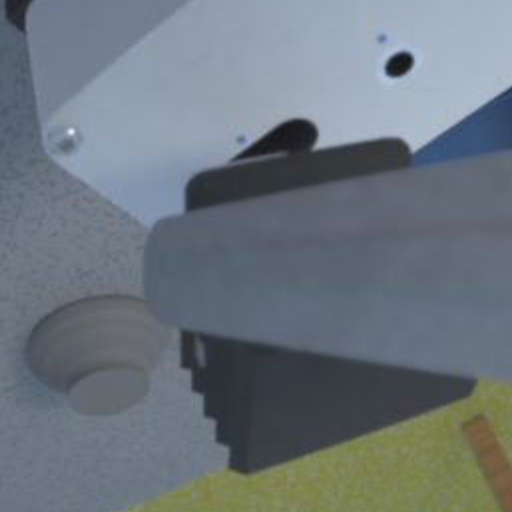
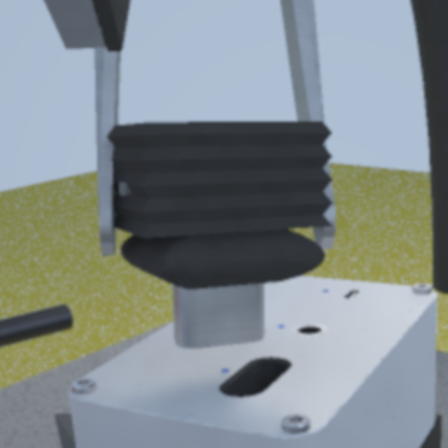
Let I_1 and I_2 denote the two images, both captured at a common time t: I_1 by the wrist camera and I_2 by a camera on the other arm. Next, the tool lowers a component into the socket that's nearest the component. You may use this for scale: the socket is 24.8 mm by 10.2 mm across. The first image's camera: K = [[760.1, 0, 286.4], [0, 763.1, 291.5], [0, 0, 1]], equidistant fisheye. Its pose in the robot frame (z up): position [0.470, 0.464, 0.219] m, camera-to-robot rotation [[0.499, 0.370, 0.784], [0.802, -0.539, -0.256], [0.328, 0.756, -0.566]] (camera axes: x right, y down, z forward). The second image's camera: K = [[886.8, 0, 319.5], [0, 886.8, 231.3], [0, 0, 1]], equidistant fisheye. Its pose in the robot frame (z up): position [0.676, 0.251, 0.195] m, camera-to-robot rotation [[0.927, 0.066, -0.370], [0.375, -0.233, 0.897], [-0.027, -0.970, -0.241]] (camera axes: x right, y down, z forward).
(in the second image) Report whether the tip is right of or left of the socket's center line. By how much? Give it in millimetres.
left, 8.4 mm
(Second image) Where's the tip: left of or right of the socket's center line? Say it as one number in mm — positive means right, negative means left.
-8.4
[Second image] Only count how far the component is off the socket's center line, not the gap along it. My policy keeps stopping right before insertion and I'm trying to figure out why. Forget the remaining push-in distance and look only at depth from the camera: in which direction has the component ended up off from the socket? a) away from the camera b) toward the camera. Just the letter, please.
a
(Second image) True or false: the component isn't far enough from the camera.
False
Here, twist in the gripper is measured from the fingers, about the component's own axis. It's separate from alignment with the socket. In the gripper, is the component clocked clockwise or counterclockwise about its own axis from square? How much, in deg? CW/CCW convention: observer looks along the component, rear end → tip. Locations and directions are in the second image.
counterclockwise, 18°
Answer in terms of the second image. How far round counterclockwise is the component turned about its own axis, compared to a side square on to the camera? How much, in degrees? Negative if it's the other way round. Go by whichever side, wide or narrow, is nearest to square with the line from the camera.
21
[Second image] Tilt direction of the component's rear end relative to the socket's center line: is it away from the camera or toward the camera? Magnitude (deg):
away, 8°
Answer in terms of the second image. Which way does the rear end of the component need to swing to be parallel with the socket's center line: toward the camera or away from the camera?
toward
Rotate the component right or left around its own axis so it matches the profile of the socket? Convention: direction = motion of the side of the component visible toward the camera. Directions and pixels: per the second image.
right
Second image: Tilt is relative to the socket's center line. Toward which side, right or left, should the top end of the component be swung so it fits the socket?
left
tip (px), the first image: (246, 177)
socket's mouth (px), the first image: (263, 160)
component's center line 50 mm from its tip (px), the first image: (369, 360)
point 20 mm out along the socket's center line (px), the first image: (295, 227)
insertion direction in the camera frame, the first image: [-0.33, -0.76, 0.57]
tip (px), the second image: (220, 341)
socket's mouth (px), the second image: (256, 376)
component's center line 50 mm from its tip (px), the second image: (216, 140)
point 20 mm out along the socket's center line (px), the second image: (252, 300)
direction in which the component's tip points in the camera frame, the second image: [0.01, 0.99, 0.10]
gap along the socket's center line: 9.1 mm
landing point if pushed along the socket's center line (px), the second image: (222, 375)
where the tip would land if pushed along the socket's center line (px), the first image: (233, 147)
